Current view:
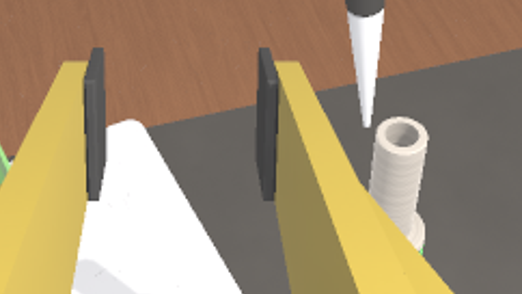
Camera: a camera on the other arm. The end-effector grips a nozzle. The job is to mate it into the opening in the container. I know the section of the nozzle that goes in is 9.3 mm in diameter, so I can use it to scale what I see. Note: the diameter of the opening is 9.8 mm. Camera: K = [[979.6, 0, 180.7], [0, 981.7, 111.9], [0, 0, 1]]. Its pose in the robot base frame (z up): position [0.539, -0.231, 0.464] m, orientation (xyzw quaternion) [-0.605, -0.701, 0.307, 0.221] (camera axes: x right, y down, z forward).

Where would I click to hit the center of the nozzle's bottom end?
(366, 124)
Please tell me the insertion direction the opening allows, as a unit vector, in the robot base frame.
[0.00, 0.00, -1.00]
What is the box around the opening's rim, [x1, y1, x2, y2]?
[384, 122, 419, 147]
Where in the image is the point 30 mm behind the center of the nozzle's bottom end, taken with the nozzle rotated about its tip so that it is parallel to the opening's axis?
(375, 44)
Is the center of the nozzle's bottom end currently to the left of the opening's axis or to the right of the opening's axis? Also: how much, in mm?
Left, 10.0 mm
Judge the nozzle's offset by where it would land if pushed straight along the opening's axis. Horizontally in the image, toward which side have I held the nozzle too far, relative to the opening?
The left.
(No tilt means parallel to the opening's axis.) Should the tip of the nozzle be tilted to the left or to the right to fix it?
The tip should be tilted to the left.
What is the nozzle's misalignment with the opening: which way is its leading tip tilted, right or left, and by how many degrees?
Right, 5 degrees
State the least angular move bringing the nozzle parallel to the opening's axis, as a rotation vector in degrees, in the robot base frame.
[-5, 3, 0]
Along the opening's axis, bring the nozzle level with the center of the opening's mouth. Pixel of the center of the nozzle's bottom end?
(364, 148)
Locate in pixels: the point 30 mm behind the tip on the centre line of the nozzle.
(365, 39)
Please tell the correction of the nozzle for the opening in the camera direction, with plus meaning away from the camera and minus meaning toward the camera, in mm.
+7.1 mm
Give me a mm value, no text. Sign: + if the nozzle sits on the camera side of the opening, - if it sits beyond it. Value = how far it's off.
7.1
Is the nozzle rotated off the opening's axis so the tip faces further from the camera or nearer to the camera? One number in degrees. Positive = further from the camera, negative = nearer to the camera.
-3
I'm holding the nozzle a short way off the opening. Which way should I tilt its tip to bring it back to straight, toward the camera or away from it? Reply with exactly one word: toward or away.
away
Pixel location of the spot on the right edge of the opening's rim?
(419, 136)
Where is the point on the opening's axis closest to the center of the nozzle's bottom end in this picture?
(405, 111)
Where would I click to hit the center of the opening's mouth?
(401, 134)
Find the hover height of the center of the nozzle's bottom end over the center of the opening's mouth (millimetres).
9.6 mm
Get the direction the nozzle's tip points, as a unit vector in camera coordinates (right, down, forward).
[0.13, 0.74, 0.66]
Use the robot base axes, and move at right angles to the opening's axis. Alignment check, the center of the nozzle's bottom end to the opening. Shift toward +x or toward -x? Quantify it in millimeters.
-x, 6.5 mm
